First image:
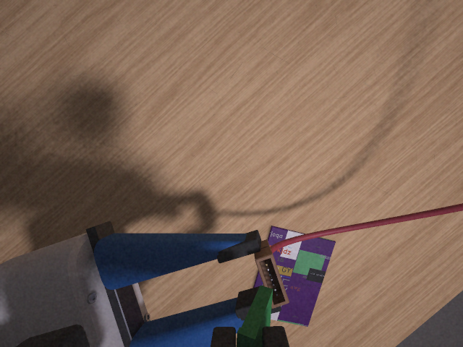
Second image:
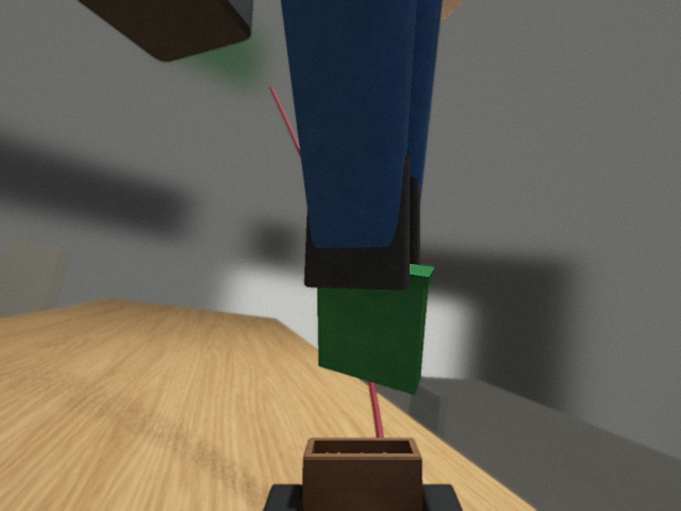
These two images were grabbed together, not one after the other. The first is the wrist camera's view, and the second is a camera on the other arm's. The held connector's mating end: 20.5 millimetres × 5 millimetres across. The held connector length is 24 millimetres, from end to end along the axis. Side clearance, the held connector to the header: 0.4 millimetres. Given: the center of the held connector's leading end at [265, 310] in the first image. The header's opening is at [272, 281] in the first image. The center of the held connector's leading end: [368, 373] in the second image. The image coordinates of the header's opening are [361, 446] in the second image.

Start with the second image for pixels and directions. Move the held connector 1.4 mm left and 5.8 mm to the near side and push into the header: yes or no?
No. That move goes the wrong way. Swing the held connector's back end 22 deg to the far side, pivoting on its leading end. Roll it 24 deg counterclockwise, as seen from its back end. Move the held connector 1.4 mm left and 5.8 mm to the far side. Then slide it straight in.
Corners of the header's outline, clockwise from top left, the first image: [259, 261], [270, 257], [285, 301], [273, 305]
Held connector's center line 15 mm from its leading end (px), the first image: [253, 343]
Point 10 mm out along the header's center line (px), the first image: [275, 293]
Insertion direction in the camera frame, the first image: [0.01, 0.02, 1.00]
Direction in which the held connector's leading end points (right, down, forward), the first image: [0.36, -0.12, 0.92]
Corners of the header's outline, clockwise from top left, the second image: [314, 440], [408, 440], [413, 453], [311, 453]
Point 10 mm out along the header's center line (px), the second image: [361, 398]
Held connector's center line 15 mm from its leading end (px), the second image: [370, 306]
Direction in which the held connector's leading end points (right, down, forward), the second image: [-0.01, 0.96, 0.27]
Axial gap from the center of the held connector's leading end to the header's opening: 16.7 mm
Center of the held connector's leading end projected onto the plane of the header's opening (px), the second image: [368, 461]
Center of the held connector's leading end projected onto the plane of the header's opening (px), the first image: [261, 287]
